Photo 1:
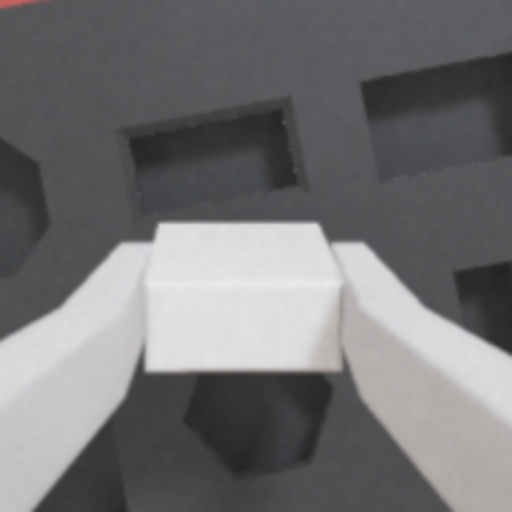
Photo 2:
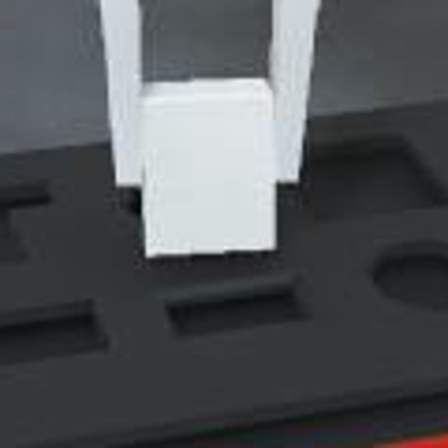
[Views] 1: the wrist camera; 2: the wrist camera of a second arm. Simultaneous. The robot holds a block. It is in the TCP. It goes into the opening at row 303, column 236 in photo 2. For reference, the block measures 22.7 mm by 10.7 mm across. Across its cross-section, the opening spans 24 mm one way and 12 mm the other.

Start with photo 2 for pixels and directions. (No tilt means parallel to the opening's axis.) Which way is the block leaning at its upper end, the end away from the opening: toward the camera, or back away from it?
Back away from it

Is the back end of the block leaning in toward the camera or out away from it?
away

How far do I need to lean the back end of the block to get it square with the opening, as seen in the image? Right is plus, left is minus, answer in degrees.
2°

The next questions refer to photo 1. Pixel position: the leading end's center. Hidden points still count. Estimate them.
(238, 258)

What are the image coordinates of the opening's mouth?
(212, 161)

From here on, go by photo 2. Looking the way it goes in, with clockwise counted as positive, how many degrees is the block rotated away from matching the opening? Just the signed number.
+11

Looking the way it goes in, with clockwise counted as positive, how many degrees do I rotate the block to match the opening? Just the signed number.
-11

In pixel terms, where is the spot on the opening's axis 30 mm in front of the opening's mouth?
(242, 151)

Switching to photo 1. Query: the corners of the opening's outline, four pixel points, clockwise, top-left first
(126, 137), (283, 107), (298, 185), (141, 216)

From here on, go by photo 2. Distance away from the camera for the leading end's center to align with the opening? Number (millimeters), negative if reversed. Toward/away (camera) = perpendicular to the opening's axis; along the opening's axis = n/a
-13.6

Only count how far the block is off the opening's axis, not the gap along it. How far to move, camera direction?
13.6 mm toward the camera.

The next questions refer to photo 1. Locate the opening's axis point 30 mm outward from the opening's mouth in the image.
(206, 156)

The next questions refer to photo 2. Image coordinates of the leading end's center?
(207, 244)

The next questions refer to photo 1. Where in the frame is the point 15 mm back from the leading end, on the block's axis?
(241, 290)

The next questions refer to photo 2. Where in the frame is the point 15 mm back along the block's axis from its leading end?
(205, 164)

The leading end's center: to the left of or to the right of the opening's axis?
Left

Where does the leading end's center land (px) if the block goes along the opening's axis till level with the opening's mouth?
(206, 260)

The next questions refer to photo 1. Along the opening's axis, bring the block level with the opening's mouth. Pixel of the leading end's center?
(238, 256)

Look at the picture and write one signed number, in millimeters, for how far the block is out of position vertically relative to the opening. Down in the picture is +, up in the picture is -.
+14.2 mm

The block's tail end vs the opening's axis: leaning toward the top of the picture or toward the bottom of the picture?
Down

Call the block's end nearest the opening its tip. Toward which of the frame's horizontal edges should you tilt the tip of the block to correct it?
Toward the bottom edge
